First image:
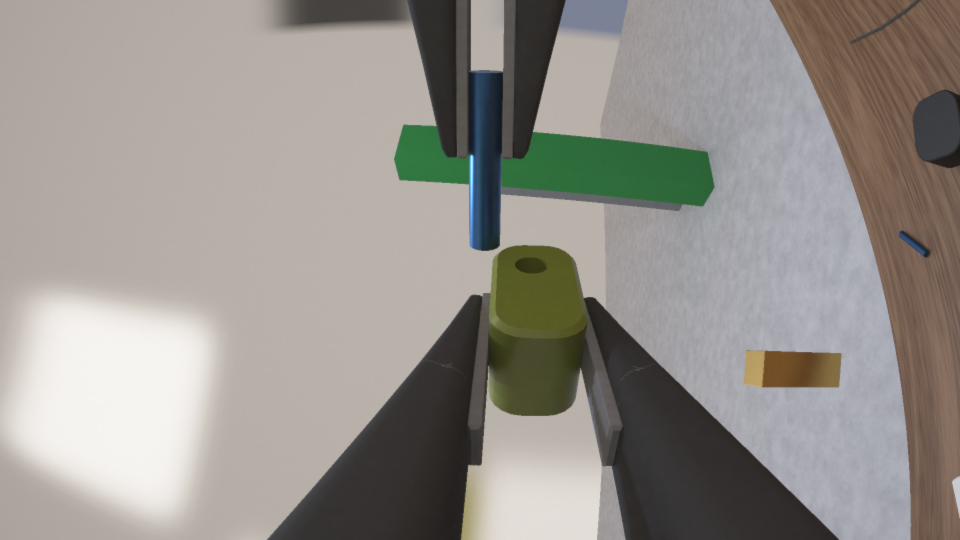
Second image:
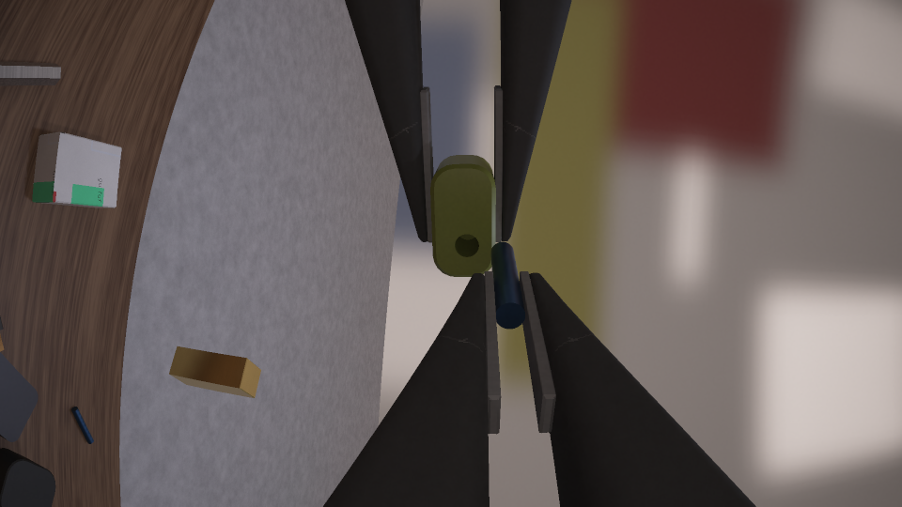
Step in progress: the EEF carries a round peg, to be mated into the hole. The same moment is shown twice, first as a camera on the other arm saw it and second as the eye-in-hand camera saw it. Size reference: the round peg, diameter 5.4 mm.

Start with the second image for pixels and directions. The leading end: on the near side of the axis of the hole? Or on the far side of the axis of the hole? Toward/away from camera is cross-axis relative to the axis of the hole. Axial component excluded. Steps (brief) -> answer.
The second image: leading end at (502,252), hole at (466,245)
The first image: leading end at (484,244), hole at (531,265)
Let g be the gap along the axis, d the offset away from the second image's camera, and s the offset to the right in the second image
s ≈ 8.3 mm
In the second image it looks 1.2 mm out along the axis: 0.32 g + 0.94 d - 0.11 s = 1.2
In the first image it looks 3.2 mm out along the axis: 0.87 g + 0.49 d - 0.06 s = 3.2
Solving: g = 3.7 mm, d = 1.0 mm
Answer: Far side
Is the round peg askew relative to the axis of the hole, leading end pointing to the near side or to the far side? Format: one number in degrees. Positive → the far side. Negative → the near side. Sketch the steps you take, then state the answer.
Leading end at (502,252)
20 mm back along its center line: (507,290)
If it were straight, that would be at (507,286)
The difference has a component of 4.3 px to the far side
At about 4.66 px/mm, that's 4.3 / 4.66 = 0.9 mm
Its tail end leans asin(0.9 / 20) = 3° that way, so its leading end points to the near side
Answer: -3
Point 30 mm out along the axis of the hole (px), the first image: (538,97)
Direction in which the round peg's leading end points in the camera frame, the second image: [0.05, -0.37, 0.93]
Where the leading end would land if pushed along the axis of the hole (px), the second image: (501,247)
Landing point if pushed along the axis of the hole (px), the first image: (484,262)
